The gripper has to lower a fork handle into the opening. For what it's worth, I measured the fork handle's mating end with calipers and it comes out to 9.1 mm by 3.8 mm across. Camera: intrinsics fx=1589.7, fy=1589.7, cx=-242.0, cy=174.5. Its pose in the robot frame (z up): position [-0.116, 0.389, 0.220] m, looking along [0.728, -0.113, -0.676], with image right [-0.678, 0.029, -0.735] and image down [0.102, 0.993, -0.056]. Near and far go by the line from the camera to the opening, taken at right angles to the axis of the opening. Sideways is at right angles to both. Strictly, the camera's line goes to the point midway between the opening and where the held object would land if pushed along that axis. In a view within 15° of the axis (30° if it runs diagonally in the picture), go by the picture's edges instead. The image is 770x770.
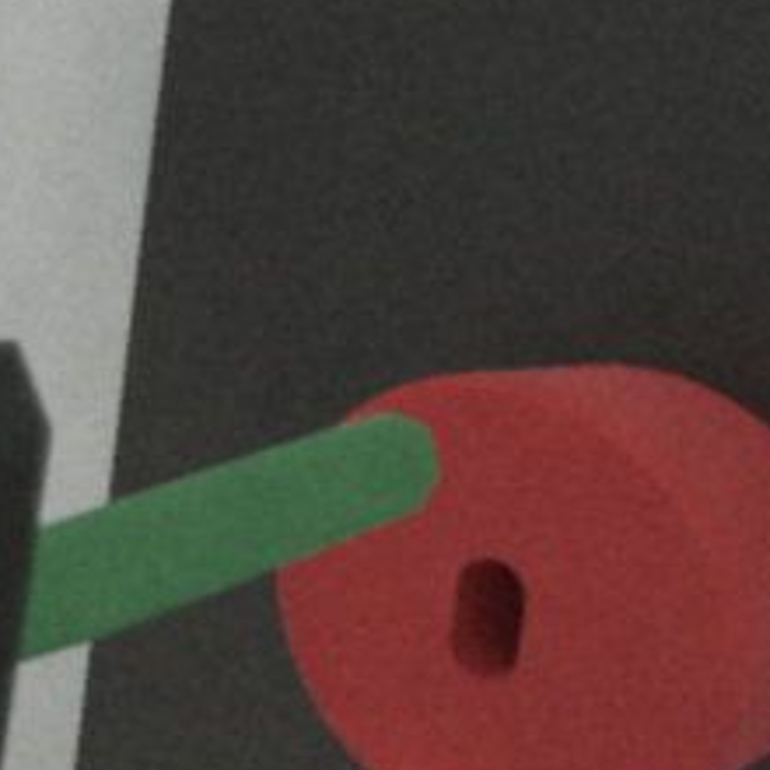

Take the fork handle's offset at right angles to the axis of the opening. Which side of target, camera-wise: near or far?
Near.
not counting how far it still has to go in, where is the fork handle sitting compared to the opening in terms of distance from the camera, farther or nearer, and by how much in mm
nearer, 7.8 mm
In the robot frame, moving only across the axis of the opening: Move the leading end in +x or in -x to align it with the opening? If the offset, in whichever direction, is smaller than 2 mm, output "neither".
+x
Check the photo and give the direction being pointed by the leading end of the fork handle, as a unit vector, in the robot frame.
[-0.16, -0.16, -0.97]
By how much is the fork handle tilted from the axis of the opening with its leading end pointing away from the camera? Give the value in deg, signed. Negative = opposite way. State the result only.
-12
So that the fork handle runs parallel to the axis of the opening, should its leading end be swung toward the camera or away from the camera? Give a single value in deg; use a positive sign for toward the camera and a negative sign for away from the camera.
-12
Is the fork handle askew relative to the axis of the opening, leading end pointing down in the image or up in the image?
up
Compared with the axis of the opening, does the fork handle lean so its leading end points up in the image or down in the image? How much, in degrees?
6 deg up
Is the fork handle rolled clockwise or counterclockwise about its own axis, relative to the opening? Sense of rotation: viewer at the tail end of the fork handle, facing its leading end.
counterclockwise
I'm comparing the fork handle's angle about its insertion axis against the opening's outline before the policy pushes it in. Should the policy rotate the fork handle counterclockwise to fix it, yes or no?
No.
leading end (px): [422, 453]
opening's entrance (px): [486, 619]
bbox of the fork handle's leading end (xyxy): [407, 423, 438, 483]
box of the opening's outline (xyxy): [449, 557, 525, 681]
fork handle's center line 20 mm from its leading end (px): [280, 504]
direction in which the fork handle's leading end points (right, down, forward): [0.82, -0.12, 0.56]
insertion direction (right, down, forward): [0.73, 0.06, 0.68]
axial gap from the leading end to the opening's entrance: 18.0 mm
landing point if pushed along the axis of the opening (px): [506, 441]
